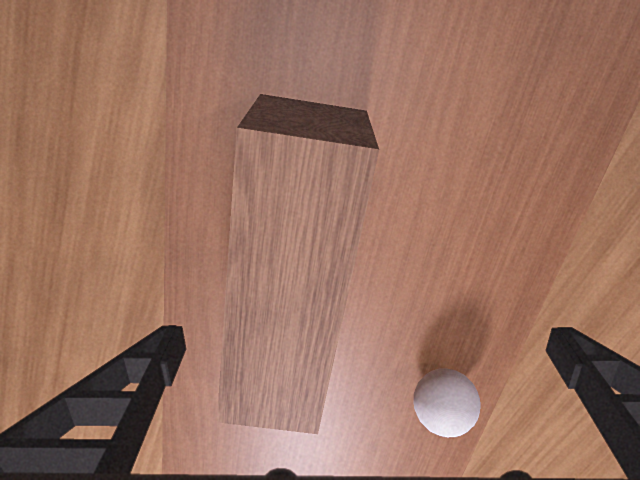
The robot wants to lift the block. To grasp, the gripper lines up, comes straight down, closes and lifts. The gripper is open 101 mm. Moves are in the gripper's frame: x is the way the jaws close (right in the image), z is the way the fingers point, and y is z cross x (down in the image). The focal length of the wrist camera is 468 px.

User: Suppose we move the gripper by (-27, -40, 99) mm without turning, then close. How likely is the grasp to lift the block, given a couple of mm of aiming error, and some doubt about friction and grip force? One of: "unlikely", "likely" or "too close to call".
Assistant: too close to call

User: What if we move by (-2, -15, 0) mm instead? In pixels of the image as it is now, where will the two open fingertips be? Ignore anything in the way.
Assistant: (168, 292) and (551, 293)

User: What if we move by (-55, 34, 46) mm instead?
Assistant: (91, 329) and (341, 330)

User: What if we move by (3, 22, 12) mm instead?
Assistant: (212, 367) and (525, 369)

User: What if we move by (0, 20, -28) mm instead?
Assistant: (165, 472) and (577, 476)
